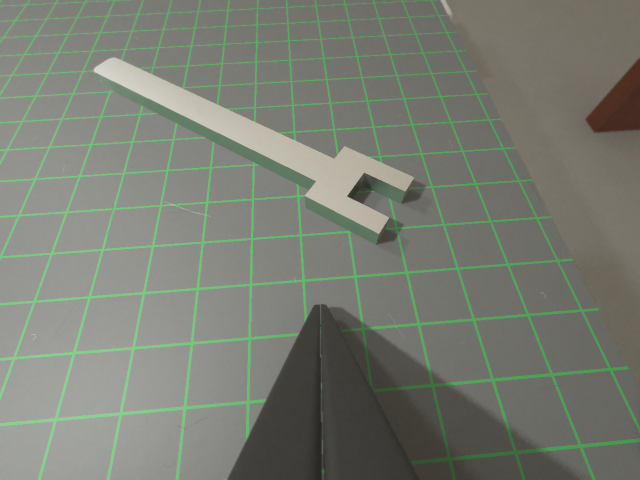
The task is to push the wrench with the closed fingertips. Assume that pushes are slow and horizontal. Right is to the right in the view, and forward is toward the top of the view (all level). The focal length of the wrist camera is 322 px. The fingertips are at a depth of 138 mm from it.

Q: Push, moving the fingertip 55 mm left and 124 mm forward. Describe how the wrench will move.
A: It slides along with almost no turn.

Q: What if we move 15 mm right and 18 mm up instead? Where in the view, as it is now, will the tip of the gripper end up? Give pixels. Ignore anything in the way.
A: (360, 295)
